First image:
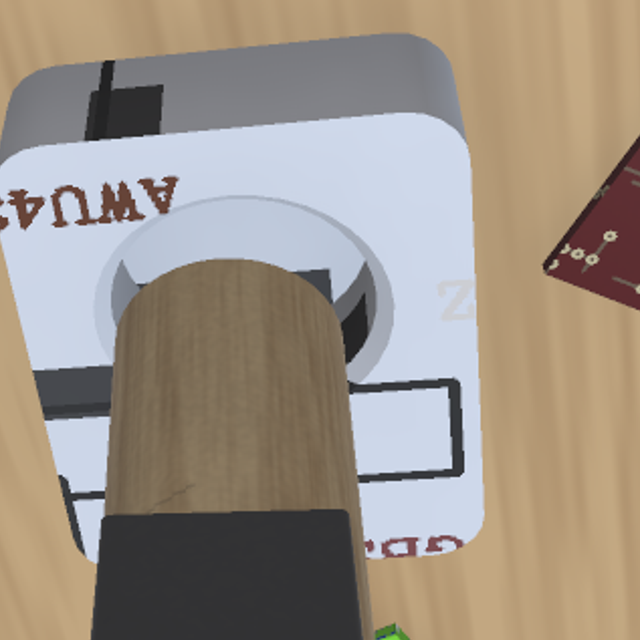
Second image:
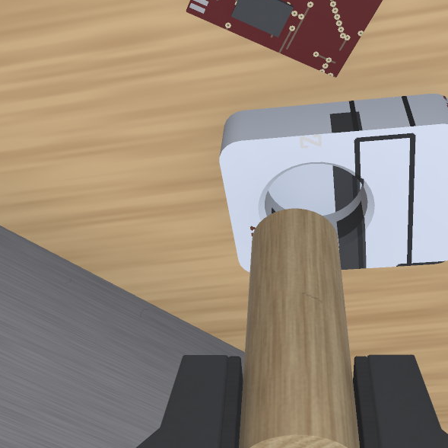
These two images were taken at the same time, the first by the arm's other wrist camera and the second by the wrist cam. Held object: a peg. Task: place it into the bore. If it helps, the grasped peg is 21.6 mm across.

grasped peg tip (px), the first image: (228, 347)
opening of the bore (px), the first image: (242, 315)
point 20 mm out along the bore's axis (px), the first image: (243, 455)
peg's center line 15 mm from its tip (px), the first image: (230, 461)
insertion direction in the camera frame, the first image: [0.06, -0.58, 0.81]
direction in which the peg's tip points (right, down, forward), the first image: [0.04, -0.58, 0.82]
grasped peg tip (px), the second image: (294, 242)
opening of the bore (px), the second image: (316, 209)
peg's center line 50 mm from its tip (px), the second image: (298, 421)
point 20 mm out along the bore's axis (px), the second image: (319, 262)
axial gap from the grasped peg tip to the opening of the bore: 11.3 mm
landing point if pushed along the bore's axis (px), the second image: (294, 213)
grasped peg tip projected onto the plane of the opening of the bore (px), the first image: (229, 272)
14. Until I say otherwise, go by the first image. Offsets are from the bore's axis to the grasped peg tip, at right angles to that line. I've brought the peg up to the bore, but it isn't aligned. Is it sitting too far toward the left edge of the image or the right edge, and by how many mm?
The left edge, 1.4 mm
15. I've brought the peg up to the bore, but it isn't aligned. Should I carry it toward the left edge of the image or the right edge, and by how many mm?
The right edge, 1.4 mm
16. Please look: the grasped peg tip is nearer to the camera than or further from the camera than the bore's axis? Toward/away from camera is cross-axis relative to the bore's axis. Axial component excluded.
nearer
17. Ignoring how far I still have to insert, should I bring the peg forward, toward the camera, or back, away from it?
I should bring it back.
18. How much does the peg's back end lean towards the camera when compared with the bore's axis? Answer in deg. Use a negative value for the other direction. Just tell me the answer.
0
